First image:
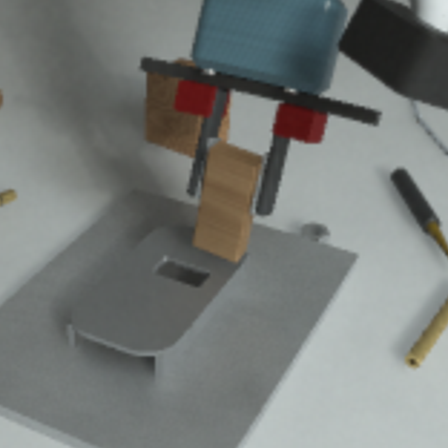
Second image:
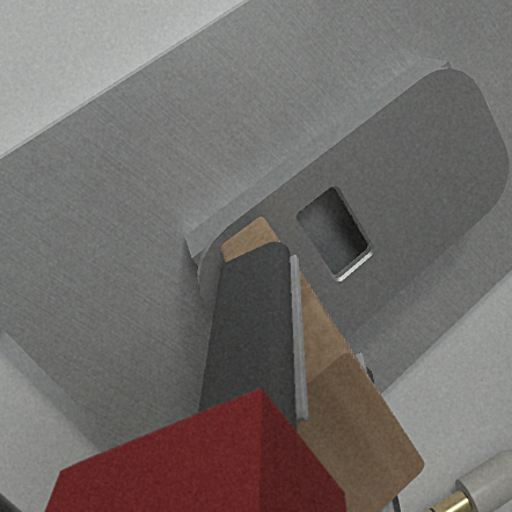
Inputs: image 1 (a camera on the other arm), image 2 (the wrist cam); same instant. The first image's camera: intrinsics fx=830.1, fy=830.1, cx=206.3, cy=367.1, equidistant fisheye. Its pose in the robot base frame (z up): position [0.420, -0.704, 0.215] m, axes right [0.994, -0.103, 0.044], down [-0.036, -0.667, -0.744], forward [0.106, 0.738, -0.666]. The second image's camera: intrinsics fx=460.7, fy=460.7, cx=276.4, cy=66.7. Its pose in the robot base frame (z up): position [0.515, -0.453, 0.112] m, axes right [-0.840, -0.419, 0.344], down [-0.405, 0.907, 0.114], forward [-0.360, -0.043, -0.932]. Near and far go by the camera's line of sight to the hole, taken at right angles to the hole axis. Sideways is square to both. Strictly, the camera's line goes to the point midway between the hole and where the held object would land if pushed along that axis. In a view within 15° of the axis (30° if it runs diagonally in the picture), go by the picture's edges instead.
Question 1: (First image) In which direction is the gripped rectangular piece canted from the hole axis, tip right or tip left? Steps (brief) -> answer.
Tip at [219, 247]
30 mm back along its center line: [231, 186]
If it were straight, that would be at [223, 185]
The difference has a component of 8.3 px right
At about 2.51 px/mm, that's 8.3 / 2.51 = 3.3 mm
Its tail end leans asin(3.3 / 30) = 6° that way, so its tip points left
So: Left

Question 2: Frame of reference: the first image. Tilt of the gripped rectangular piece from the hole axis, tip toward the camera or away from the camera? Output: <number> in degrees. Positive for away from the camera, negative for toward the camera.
0

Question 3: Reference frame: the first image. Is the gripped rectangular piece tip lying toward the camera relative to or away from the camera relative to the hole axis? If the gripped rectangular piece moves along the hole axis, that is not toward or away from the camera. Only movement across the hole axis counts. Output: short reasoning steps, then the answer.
The first image: tip at [219, 247], hole at [181, 271]
The second image: tip at [266, 267], hole at [336, 234]
Let g be the gap along the axis, d the offset away from the first image's camera, and s the offset to the right in the first image
s ≈ 15.0 mm
In the first image it looks 10.7 mm out along the axis: 0.82 g + 0.58 d - 0.02 s = 10.7
In the second image it looks 15.5 mm across the axis (down is positive): 0.97 d + 0.23 s = 15.5
Solving: g = 4.6 mm, d = 12.4 mm
So: Away
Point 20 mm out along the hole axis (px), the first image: [182, 230]
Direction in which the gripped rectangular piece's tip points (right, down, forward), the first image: [-0.15, 0.73, 0.67]
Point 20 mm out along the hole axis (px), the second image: [383, 280]
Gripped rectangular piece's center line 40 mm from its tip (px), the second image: [338, 410]
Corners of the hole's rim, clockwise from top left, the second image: [296, 217], [335, 186], [374, 250], [337, 281]
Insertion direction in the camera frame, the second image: [-0.34, -0.11, 0.93]
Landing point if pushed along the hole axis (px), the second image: [259, 256]
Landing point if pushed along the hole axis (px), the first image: [218, 256]

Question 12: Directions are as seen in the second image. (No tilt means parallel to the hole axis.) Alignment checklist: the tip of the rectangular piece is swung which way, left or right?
right
